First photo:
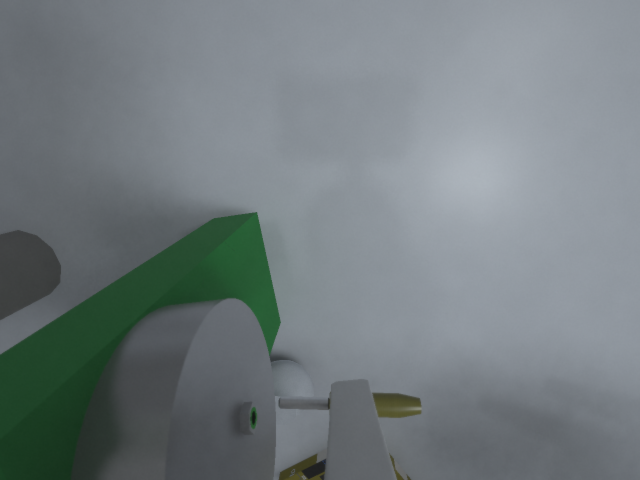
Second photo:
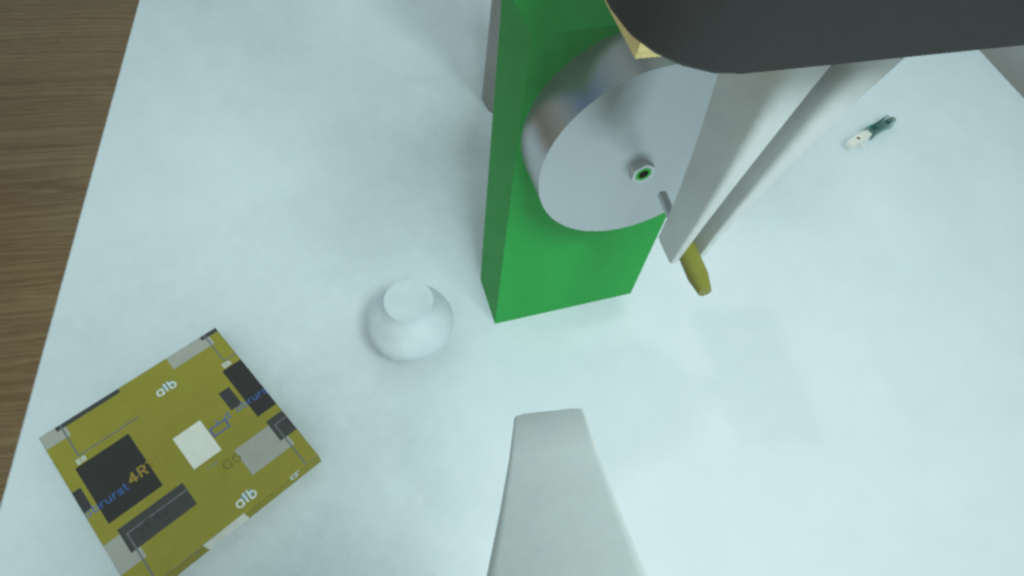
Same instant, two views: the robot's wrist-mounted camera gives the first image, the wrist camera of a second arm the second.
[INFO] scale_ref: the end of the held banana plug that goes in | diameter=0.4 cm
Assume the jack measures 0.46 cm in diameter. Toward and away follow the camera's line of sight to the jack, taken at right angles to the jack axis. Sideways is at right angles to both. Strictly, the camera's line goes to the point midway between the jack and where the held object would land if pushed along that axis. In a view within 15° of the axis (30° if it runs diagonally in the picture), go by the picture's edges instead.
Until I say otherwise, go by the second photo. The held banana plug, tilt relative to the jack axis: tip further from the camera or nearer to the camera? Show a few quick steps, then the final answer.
Tip at x=661, y=193
30 mm back along its center line: x=687, y=251
If it were straight, that would be at x=694, y=250
The difference has a component of 2.6 px nearer to the camera
At about 1.17 px/mm, that's 2.6 / 1.17 = 2.2 mm
Its tail end leans asin(2.2 / 30) = 4° that way, so its tip points further from the camera
Answer: further
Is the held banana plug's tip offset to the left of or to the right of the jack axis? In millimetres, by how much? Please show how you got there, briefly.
Tip at x=661, y=193, jack at x=643, y=174
Gap along the axis ≈ 9.9 mm
Pushed straight in, it lands at x=651, y=175
Its miss has a component of 6.5 px to the right
Scale that way ≈ 2.52 px/mm
Offset = 6.5 / 2.52 = 2.6 mm
Answer: right, 2.6 mm
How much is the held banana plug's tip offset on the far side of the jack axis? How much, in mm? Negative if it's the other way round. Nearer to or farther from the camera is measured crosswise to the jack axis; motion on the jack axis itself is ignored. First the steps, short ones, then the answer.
The second photo: tip at x=661, y=193, jack at x=643, y=174
The first photo: tip at x=279, y=402, jack at x=253, y=417
Let g be the gap along the axis, d the offset away from the second photo's camera, and s the offset to the right in the second photo
s ≈ 2.6 mm
In the second photo it looks 10.3 mm out along the axis: 0.82 g + 0.57 d = 10.3
In the first photo it looks -4.3 mm across the axis (down is positive): -0.98 d - 0.22 s = -4.3
Solving: g = 9.9 mm, d = 3.8 mm
Answer: 3.8
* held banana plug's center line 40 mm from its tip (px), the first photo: x=394, y=405
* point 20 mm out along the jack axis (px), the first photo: x=308, y=413
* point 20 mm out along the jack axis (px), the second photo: x=664, y=210
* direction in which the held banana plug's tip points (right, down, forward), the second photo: [-0.19, -0.82, 0.54]
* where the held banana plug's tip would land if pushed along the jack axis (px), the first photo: x=252, y=404
